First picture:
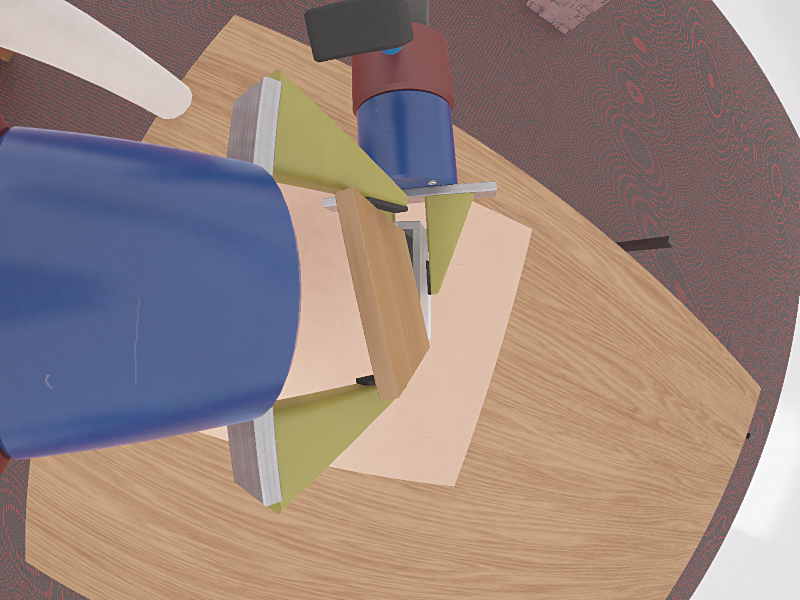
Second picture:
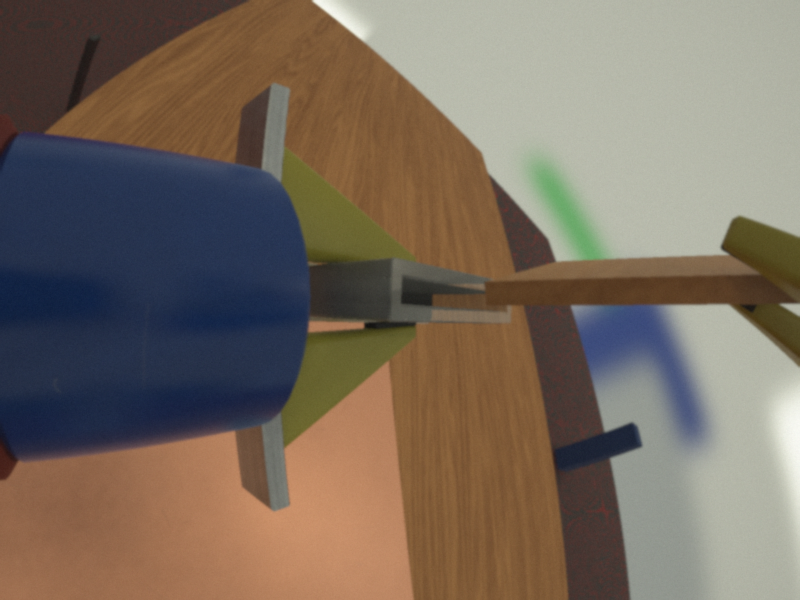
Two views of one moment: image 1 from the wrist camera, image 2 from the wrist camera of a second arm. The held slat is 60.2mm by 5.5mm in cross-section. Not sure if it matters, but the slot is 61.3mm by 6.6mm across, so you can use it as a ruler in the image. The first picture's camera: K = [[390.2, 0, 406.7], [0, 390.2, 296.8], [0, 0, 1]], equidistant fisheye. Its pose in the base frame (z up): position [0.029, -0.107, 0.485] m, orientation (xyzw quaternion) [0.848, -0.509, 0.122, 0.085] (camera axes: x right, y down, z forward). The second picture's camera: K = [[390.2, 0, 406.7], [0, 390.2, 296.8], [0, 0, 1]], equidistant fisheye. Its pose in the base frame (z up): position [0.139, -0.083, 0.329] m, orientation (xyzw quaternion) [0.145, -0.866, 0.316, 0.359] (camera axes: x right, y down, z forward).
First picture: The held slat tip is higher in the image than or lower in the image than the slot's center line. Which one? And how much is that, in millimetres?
Lower, 4.1 mm
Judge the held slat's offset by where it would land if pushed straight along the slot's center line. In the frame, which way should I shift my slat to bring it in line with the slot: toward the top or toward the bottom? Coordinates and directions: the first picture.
top
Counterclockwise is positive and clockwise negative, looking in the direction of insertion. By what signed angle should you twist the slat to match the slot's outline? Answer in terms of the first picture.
-13°
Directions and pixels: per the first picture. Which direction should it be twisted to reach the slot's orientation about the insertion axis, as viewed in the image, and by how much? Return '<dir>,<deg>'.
clockwise,13
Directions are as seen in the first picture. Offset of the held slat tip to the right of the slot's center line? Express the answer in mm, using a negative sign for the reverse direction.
+6.0
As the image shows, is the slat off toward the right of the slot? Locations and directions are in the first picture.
Yes
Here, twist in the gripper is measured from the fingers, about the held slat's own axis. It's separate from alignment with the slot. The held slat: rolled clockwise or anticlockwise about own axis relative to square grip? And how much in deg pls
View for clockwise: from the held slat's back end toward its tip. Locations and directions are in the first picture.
Anticlockwise, 13°
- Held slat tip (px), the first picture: (412, 290)
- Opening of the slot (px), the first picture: (406, 283)
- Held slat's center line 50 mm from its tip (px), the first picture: (393, 291)
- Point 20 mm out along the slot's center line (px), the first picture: (400, 282)
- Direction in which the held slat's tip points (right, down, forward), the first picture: [0.15, -0.03, 0.99]
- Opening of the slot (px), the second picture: (466, 298)
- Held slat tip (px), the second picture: (529, 278)
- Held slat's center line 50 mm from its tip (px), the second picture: (700, 273)
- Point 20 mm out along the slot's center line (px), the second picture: (525, 298)
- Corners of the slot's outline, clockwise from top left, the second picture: (403, 277), (507, 294), (506, 311), (402, 303)
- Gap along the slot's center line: 19.5 mm
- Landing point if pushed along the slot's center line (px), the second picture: (473, 279)
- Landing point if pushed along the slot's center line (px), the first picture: (417, 290)
